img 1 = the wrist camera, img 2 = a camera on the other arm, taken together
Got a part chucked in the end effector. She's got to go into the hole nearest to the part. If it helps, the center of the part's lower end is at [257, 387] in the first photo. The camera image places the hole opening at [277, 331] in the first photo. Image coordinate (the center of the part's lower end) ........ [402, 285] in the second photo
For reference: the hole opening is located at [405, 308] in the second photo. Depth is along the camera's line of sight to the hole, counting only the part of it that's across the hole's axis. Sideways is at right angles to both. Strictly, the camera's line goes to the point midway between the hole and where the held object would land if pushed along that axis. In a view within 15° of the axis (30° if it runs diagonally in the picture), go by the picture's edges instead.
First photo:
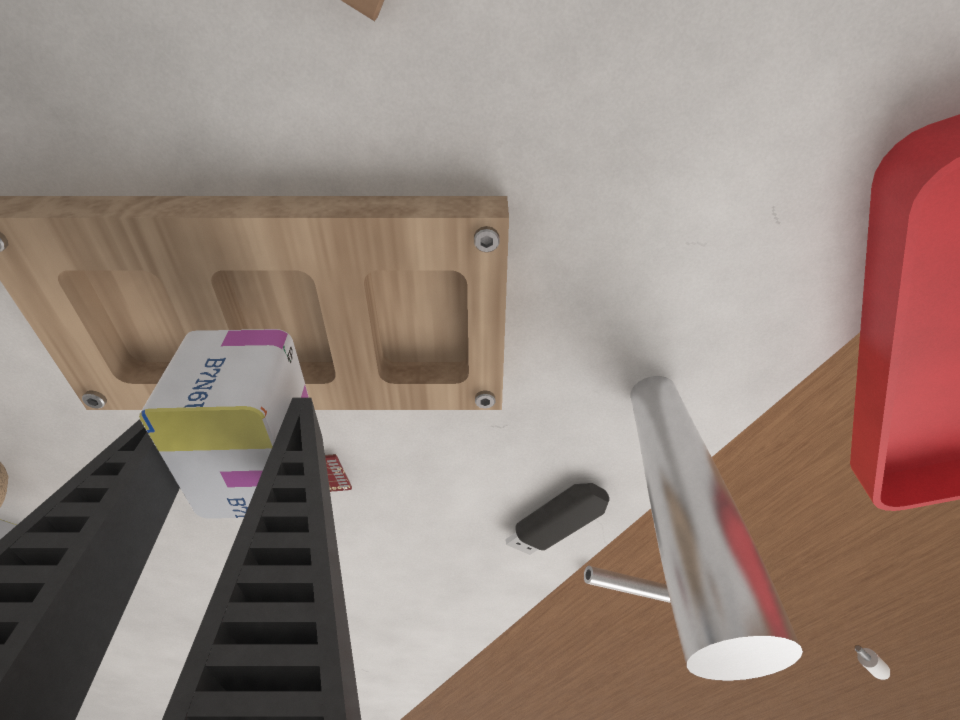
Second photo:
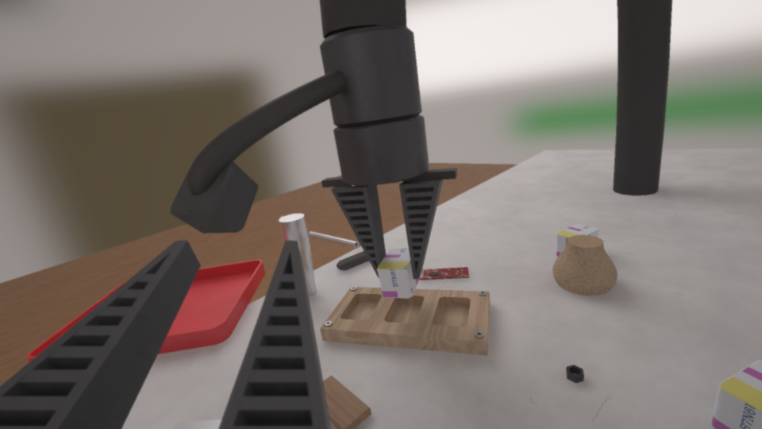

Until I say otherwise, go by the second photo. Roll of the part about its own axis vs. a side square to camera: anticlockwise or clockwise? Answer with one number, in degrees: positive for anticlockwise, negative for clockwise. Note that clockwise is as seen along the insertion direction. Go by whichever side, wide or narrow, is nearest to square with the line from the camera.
-20
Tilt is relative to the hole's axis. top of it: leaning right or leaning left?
left
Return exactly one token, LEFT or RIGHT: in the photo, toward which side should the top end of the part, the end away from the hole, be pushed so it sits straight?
RIGHT
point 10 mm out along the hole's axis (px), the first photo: [267, 354]
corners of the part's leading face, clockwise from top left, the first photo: [184, 331], [288, 329], [318, 434], [231, 437]
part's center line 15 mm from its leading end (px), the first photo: [240, 430]
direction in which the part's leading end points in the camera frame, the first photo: [-0.04, -0.65, 0.76]
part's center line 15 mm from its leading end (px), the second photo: [399, 270]
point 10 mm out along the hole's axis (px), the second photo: [403, 298]
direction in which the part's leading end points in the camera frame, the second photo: [0.17, 0.94, 0.30]
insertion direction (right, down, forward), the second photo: [0.14, 0.94, 0.31]
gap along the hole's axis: 20.9 mm
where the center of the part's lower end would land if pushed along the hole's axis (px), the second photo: [405, 306]
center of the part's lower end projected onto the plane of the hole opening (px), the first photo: [279, 337]
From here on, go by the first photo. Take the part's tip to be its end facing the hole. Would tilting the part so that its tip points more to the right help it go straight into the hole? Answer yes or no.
yes
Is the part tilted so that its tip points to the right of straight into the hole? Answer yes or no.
no
